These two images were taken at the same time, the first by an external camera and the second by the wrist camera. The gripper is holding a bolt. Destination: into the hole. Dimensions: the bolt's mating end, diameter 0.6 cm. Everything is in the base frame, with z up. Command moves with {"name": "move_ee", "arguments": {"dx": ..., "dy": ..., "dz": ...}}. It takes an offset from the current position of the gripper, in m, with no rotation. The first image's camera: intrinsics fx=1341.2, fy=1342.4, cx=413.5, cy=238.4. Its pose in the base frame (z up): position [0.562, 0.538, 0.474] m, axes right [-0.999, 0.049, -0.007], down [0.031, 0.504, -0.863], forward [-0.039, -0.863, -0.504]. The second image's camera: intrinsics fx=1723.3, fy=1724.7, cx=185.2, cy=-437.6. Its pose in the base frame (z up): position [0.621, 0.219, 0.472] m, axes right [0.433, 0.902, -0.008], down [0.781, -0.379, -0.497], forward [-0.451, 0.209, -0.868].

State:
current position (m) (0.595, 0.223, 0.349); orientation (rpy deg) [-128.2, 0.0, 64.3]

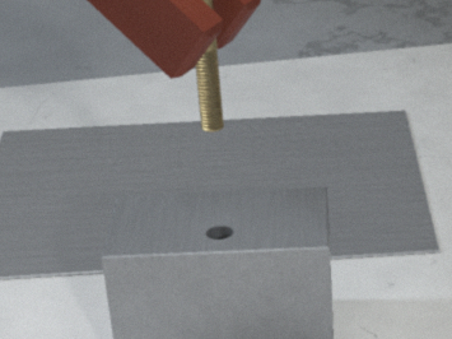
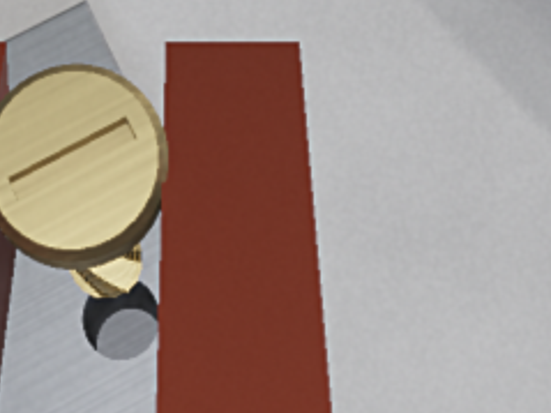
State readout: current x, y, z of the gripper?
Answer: (0.595, 0.223, 0.349)
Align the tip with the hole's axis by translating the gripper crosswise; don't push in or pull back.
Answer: {"name": "move_ee", "arguments": {"dx": 0.001, "dy": 0.000, "dz": 0.000}}
